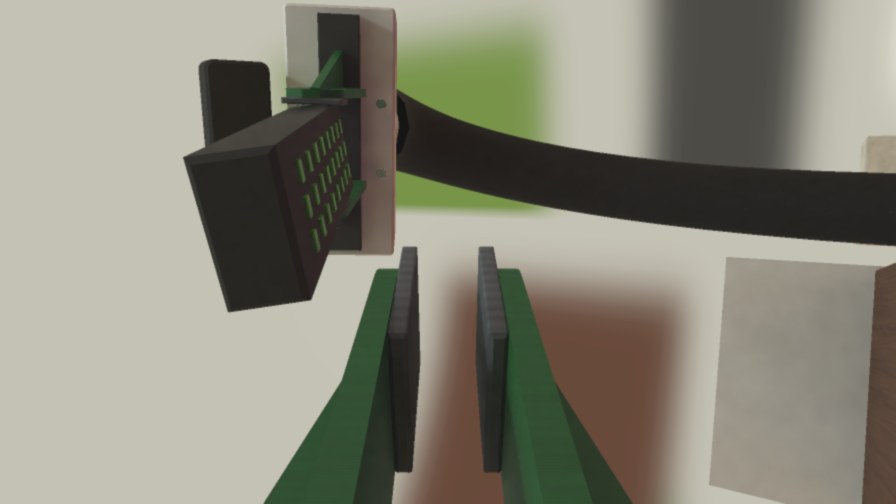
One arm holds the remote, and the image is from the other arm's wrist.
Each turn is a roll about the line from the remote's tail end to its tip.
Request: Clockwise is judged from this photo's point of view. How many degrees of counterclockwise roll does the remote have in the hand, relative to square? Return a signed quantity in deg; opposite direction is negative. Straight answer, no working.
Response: +9.4

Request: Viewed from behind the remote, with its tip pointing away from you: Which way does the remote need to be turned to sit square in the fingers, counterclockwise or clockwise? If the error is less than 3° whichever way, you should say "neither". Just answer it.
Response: counterclockwise

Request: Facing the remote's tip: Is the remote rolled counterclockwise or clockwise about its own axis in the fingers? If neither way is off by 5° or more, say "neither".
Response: counterclockwise
